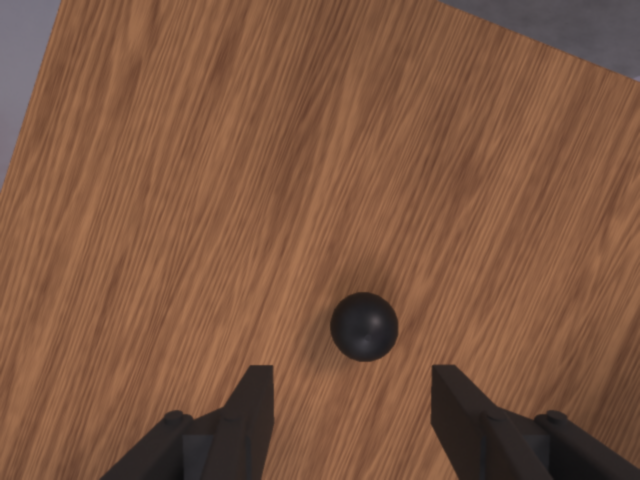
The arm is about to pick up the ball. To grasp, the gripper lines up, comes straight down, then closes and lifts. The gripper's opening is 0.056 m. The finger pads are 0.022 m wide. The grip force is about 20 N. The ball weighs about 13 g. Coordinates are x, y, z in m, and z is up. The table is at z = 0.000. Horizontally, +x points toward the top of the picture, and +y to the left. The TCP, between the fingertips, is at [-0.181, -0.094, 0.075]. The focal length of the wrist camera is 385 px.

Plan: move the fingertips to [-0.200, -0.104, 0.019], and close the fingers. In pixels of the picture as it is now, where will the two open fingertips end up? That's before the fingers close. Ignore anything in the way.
[309, 377] and [420, 377]

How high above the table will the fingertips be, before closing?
0.019 m

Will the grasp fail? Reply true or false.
true

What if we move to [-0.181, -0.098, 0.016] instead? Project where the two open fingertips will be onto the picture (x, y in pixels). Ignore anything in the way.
[297, 339] and [406, 338]
